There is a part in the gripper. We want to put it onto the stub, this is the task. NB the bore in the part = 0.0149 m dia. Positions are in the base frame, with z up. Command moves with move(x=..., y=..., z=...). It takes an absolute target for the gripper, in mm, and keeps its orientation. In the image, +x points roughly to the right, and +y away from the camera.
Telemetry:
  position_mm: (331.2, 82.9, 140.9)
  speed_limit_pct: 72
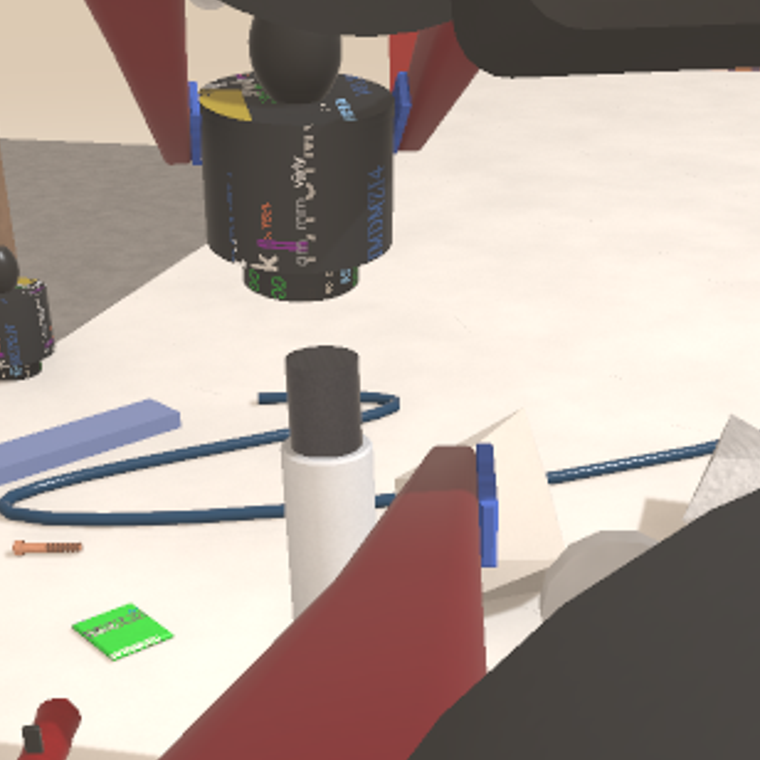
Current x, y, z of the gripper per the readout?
(331.2, 82.9, 140.9)
